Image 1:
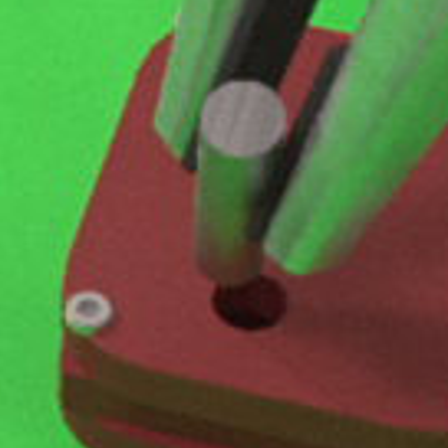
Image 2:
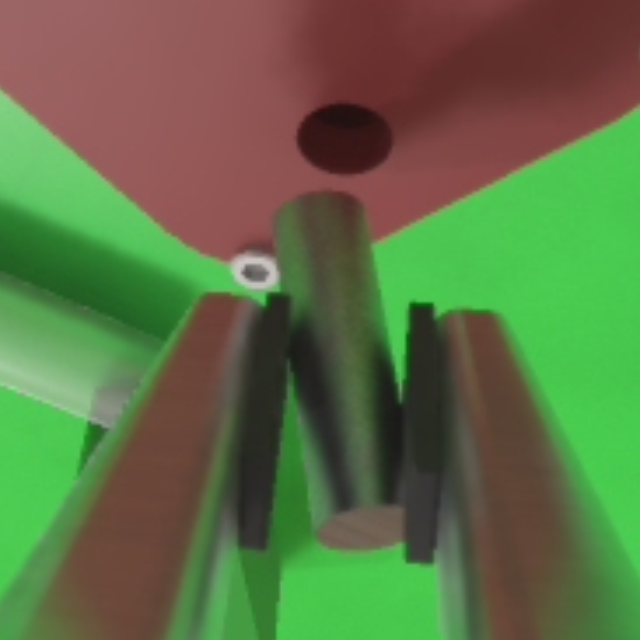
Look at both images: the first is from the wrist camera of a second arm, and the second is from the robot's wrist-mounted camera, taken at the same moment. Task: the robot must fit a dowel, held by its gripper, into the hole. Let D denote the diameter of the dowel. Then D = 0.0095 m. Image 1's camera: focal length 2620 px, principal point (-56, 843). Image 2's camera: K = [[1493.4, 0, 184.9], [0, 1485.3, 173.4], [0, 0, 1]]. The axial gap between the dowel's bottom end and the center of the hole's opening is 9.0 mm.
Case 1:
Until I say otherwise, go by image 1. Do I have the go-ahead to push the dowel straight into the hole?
No. Tilt the dowel's tail end 15° away from the camera, pivoting on its leading end. Move the dowel 3 mm right. Then guide it straight in.
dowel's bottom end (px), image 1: (229, 251)
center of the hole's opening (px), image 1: (249, 301)
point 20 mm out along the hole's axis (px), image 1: (265, 192)
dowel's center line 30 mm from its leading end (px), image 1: (241, 131)
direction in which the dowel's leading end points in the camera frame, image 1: [0.06, 0.23, 0.97]
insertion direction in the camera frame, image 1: [0.01, 0.48, 0.88]
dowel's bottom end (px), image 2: (318, 218)
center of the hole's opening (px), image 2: (344, 140)
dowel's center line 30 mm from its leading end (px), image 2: (363, 498)
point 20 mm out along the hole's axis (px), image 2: (334, 282)
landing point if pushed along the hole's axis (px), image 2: (323, 157)
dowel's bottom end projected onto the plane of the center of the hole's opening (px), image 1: (223, 299)
